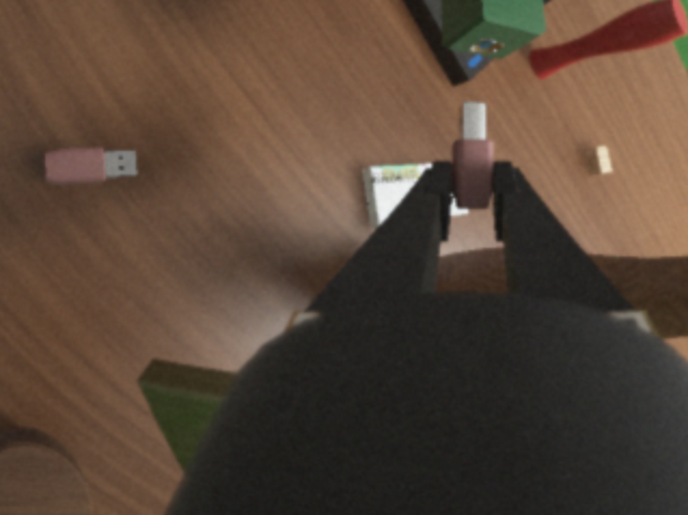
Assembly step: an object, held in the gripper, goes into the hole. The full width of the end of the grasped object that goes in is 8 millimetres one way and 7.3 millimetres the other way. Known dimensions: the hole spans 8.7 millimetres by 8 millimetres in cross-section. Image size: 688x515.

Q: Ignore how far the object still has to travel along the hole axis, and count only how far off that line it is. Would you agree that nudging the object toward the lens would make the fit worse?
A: No
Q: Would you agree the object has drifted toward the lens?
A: No
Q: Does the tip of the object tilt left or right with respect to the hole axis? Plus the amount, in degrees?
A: 4° right
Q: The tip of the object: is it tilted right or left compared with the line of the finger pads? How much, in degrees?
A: 0°
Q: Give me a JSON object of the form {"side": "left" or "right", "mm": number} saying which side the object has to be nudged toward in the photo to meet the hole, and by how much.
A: {"side": "right", "mm": 6.1}
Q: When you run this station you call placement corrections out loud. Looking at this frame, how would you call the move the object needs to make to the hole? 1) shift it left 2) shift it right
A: 2
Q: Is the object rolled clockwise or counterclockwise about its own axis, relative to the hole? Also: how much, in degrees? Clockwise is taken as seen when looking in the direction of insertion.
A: Hard to tell from this view: probably between 10° counterclockwise and 50° counterclockwise. I'd look again from closer, or from another side.
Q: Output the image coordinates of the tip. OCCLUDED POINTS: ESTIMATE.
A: (472, 105)
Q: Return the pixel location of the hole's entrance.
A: (487, 47)
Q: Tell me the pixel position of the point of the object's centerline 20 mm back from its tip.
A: (471, 167)
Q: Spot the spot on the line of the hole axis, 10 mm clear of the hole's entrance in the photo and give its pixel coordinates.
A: (489, 75)
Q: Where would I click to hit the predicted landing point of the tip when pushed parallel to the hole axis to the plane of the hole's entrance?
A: (469, 52)
